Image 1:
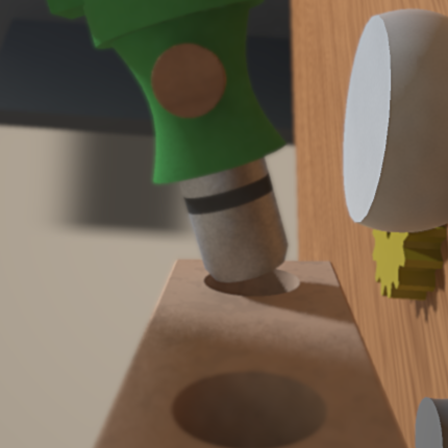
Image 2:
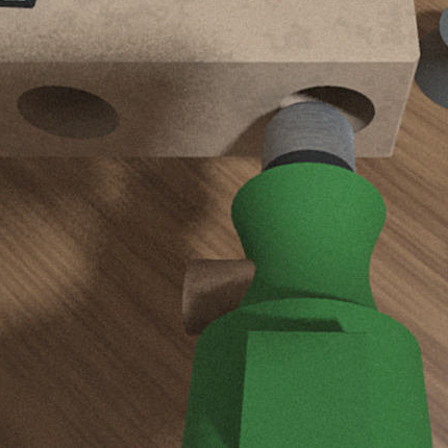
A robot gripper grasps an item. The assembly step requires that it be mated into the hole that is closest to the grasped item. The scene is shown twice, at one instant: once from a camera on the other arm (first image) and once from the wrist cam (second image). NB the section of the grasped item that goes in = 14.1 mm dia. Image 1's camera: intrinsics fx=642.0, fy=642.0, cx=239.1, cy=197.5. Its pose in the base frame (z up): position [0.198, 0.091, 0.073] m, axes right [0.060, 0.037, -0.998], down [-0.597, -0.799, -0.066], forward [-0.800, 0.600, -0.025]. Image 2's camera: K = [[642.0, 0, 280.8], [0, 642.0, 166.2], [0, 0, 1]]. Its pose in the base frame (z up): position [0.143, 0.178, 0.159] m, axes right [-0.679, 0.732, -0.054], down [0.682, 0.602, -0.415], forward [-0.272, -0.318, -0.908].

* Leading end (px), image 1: [249, 266]
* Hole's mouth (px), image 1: [251, 280]
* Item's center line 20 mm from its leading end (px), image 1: [216, 149]
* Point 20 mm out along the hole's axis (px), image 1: [253, 162]
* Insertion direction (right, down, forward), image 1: [-0.01, 0.98, 0.19]
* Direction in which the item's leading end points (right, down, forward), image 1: [0.27, 0.94, 0.19]
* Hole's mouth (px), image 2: [325, 114]
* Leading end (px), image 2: [308, 130]
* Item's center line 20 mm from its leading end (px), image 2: [308, 228]
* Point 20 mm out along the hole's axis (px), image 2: [328, 228]
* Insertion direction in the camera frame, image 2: [0.01, -0.88, 0.47]
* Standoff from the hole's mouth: 3.2 mm
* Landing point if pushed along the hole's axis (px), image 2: [308, 113]
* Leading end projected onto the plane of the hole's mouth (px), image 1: [249, 285]
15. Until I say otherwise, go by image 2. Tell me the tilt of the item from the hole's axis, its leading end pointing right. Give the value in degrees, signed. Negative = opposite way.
0
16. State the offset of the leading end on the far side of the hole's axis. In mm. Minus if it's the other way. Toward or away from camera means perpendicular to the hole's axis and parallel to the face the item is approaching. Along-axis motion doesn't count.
-0.4
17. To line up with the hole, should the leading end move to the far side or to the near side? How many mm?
0.4 mm to the far side
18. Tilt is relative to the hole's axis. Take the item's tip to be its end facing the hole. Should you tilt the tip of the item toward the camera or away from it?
toward
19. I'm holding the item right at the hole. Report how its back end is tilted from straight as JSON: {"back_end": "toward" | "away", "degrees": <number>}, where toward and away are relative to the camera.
{"back_end": "toward", "degrees": 16}
